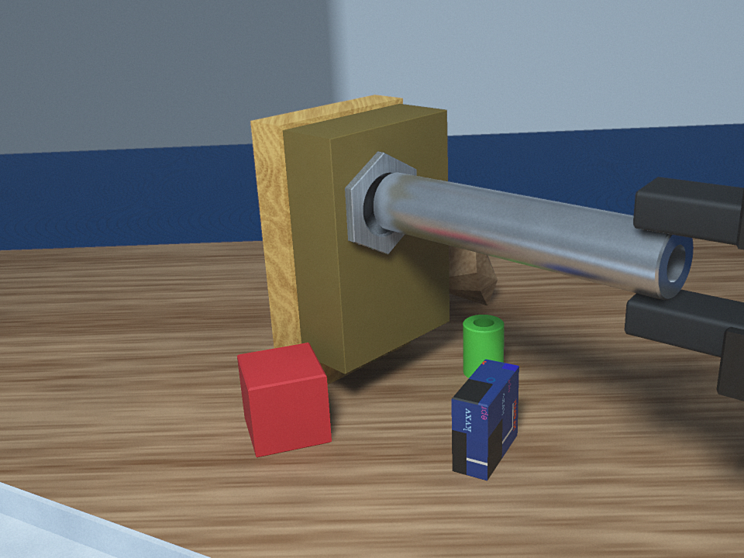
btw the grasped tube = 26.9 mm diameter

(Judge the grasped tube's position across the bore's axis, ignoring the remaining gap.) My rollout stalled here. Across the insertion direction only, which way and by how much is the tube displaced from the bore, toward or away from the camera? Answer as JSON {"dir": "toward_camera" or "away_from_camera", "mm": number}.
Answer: {"dir": "away_from_camera", "mm": 2.5}
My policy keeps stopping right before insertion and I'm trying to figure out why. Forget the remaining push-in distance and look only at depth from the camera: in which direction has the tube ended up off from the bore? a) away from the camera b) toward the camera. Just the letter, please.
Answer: a
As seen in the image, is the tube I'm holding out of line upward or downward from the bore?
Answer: upward
